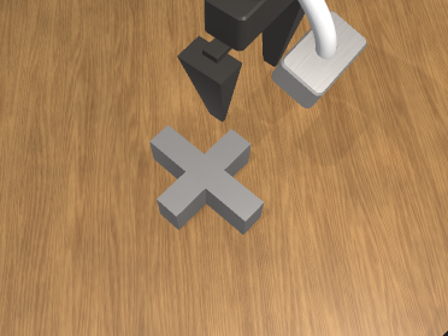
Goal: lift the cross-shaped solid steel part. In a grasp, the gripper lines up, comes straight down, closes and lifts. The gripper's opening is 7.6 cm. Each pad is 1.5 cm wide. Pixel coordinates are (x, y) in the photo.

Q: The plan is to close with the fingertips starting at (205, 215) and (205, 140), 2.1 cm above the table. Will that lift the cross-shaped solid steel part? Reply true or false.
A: true
